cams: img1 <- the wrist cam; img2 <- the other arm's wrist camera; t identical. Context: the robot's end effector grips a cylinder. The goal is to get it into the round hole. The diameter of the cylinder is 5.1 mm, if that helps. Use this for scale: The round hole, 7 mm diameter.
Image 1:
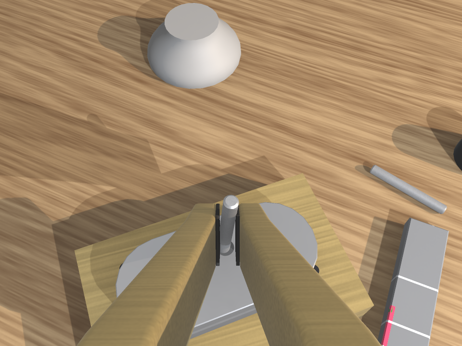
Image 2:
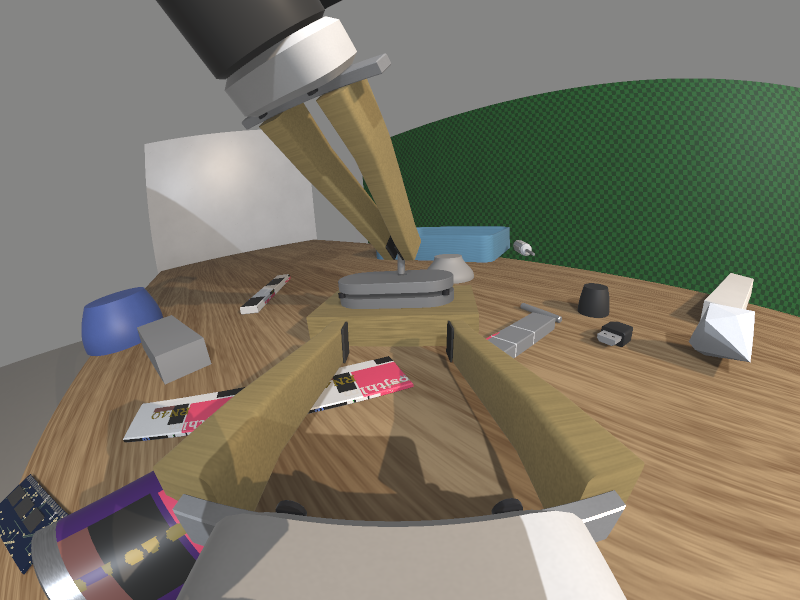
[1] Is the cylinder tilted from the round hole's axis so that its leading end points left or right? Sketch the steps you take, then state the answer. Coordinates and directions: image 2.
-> Leading end at (401, 273)
10 mm back along its center line: (401, 260)
If it were straight, that would be at (400, 260)
The difference has a component of 0.8 px right
At about 1.41 px/mm, that's 0.8 / 1.41 = 0.6 mm
Its upper end leans asin(0.6 / 10) = 3° that way, so its leading end points left
Final answer: left
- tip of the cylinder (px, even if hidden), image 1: (223, 247)
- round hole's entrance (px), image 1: (225, 247)
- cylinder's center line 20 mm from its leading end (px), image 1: (226, 227)
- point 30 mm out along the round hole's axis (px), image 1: (224, 215)
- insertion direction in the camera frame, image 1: [0.00, 0.51, 0.86]
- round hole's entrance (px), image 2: (402, 274)
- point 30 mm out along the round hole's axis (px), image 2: (399, 232)
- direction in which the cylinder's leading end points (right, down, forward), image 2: [0.01, 0.94, 0.33]
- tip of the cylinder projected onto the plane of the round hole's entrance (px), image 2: (401, 274)
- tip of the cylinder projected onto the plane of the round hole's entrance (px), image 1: (223, 247)
